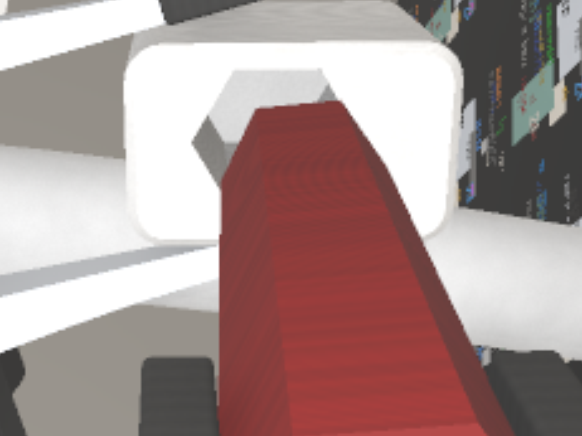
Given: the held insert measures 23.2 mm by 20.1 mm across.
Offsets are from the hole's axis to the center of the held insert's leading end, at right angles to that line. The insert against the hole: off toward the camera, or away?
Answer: toward the camera

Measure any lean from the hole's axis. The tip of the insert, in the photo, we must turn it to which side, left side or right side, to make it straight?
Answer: left

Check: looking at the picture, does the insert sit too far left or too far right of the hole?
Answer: Too far right

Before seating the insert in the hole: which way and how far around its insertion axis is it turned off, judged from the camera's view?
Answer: counterclockwise 5°
